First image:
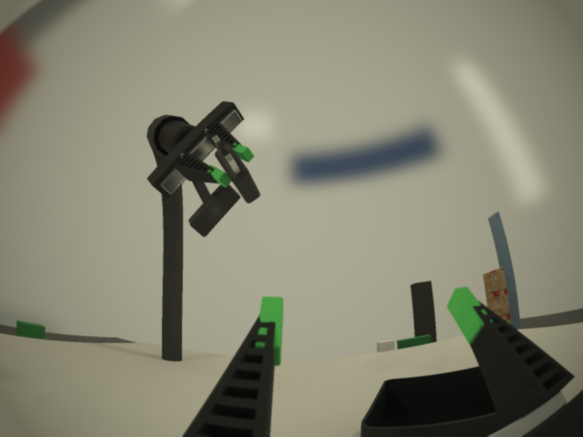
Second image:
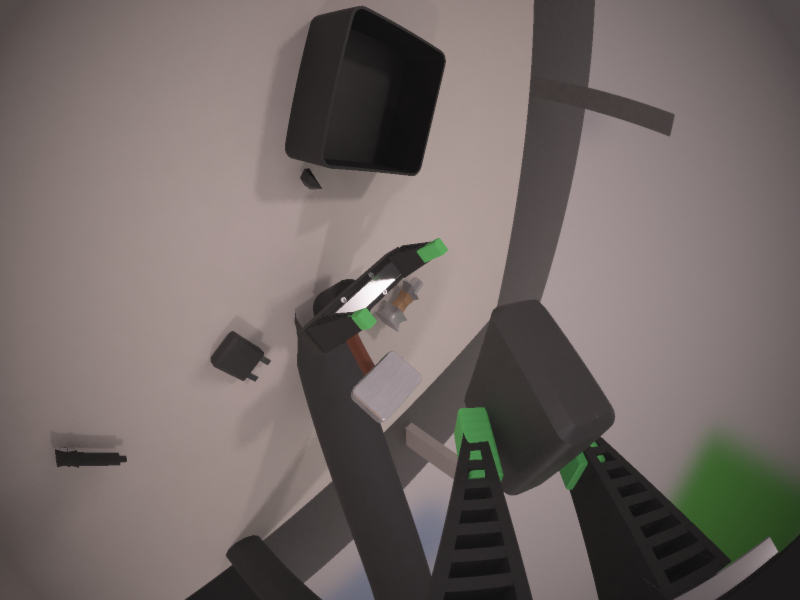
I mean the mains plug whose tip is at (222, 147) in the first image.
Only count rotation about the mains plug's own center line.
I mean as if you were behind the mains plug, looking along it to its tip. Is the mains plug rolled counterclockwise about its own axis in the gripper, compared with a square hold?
Yes
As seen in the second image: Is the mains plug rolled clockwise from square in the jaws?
No
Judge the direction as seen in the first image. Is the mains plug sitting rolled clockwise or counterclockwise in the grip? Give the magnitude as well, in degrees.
Clockwise, 16°
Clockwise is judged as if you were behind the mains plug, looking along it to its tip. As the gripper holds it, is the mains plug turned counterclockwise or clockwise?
Counterclockwise
